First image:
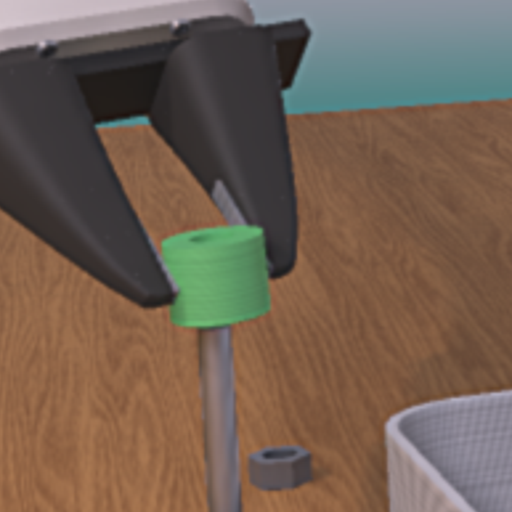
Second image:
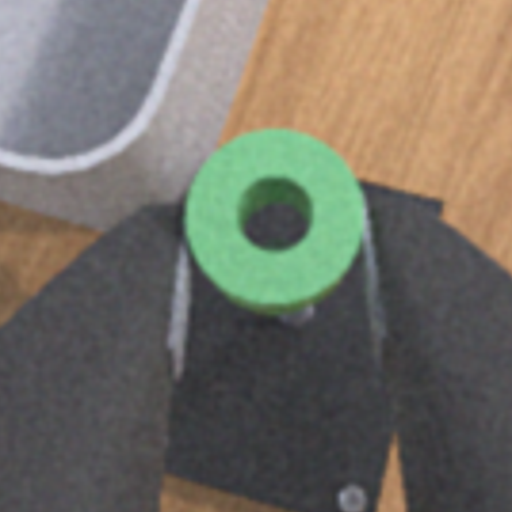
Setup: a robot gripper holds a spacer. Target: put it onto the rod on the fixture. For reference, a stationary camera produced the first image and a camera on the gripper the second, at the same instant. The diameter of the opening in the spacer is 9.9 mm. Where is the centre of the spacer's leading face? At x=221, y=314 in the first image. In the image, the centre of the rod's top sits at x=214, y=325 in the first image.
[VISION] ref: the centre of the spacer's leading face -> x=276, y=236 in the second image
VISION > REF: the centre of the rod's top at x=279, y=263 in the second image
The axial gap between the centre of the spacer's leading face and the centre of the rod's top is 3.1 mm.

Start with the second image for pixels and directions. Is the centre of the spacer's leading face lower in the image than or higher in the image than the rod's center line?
higher
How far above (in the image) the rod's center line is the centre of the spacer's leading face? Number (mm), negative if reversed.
+3.6
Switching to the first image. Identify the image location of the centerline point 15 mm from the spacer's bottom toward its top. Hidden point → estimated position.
x=213, y=250
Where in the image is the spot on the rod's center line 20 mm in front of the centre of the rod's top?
x=208, y=239
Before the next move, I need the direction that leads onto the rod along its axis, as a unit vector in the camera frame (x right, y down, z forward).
[0.04, 0.99, 0.12]
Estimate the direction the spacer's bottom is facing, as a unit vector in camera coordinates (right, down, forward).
[0.09, 0.99, 0.13]
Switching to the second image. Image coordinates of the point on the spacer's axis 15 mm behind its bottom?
x=275, y=217
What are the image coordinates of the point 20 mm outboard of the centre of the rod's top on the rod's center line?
x=270, y=239
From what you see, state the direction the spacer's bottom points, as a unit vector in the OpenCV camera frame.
[-0.01, 0.32, 0.95]
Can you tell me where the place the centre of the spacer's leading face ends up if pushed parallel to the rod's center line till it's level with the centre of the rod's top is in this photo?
x=278, y=239
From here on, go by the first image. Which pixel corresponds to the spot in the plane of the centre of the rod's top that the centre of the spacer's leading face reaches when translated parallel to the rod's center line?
x=221, y=328
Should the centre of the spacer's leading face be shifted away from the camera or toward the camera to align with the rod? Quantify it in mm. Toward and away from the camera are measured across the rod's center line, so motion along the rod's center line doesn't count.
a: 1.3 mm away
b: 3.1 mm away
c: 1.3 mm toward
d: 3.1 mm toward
b
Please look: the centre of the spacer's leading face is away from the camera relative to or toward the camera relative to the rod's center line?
toward
